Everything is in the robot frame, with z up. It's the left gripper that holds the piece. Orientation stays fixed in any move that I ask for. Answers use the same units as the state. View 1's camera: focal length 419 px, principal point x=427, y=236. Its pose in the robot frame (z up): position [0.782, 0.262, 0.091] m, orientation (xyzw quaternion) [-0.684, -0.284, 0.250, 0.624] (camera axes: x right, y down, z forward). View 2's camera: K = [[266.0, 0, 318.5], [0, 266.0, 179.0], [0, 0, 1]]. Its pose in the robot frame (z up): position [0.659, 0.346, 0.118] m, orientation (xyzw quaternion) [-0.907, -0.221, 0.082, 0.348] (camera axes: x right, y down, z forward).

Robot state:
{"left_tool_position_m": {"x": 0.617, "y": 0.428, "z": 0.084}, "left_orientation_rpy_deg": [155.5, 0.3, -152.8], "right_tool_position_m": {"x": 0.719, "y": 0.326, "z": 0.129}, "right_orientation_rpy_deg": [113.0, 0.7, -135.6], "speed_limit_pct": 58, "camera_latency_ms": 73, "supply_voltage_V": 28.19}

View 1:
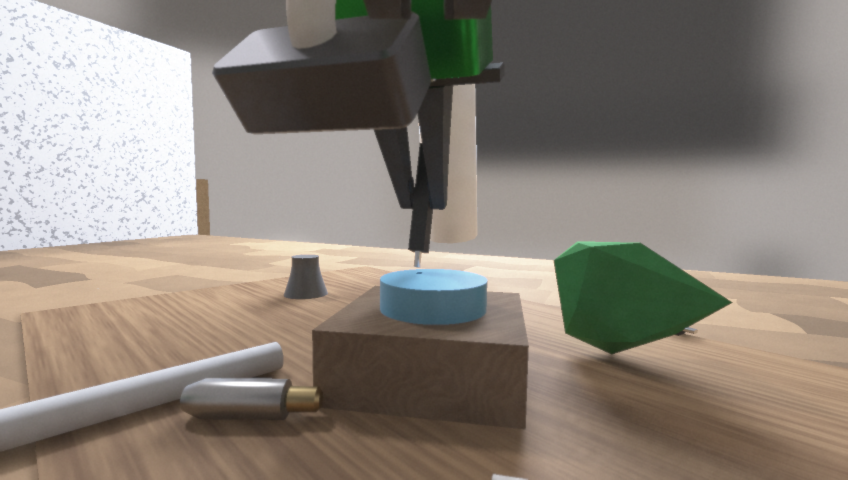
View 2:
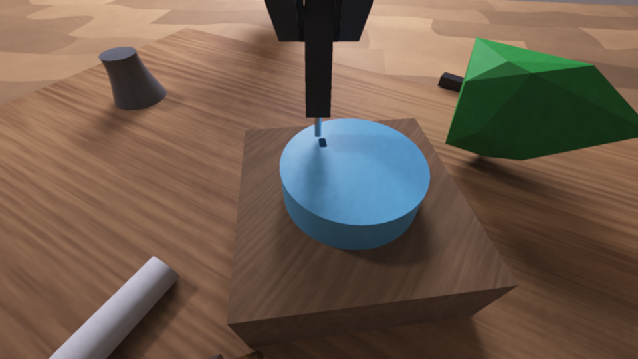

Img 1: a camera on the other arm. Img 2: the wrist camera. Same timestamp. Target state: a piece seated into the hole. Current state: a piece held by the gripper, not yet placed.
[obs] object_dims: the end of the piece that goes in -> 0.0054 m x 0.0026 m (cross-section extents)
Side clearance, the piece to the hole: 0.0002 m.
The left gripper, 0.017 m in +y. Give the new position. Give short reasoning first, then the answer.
Now at {"x": 0.617, "y": 0.428, "z": 0.084}
Move by {"x": 0.000, "y": 0.017, "z": 0.000}
x: 0.617 + 0.000 = 0.617
y: 0.428 + 0.017 = 0.445
z: 0.084 + 0.000 = 0.084
Answer: {"x": 0.617, "y": 0.445, "z": 0.084}
